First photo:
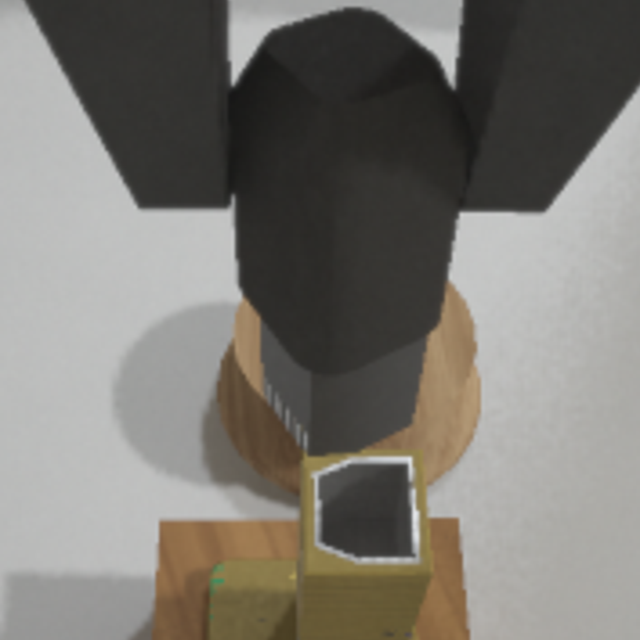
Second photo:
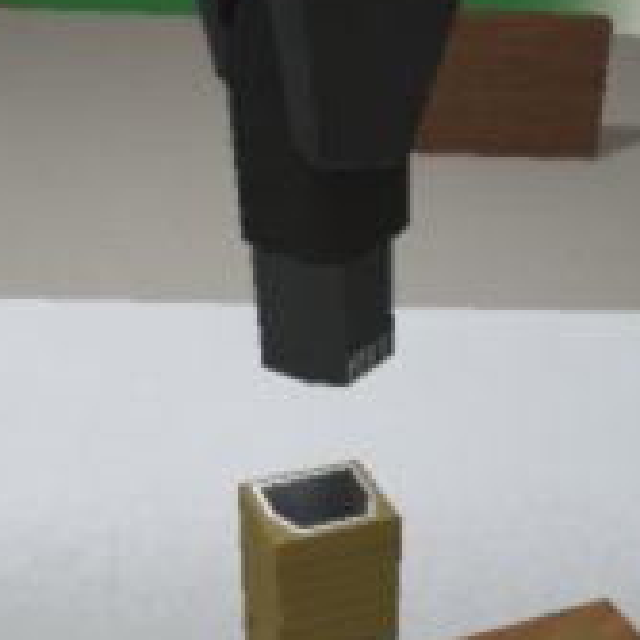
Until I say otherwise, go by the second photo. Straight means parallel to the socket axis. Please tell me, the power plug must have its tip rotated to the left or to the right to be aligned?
To the left.

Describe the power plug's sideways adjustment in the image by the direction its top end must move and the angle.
Right, 3°

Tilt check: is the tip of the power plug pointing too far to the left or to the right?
right

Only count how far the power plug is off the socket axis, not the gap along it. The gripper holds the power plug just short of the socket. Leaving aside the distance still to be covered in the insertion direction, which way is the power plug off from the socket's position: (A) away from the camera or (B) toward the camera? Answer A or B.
B

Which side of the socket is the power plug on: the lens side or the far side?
the lens side

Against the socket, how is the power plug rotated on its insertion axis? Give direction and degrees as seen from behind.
Anticlockwise 30°

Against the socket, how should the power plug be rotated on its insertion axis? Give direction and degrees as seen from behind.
Clockwise 30°

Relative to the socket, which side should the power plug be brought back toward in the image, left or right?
Left
